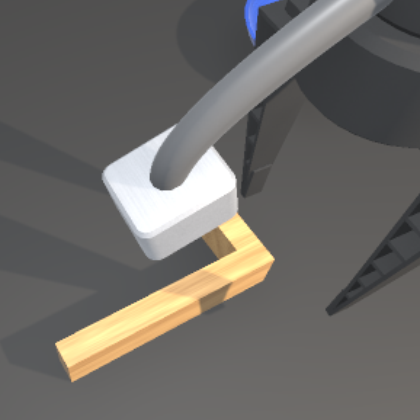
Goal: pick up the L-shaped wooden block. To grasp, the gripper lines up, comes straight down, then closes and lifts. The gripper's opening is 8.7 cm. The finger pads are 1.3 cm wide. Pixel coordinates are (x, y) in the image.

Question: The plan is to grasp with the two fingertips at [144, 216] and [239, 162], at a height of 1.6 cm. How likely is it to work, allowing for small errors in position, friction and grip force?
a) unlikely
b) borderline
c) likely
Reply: c
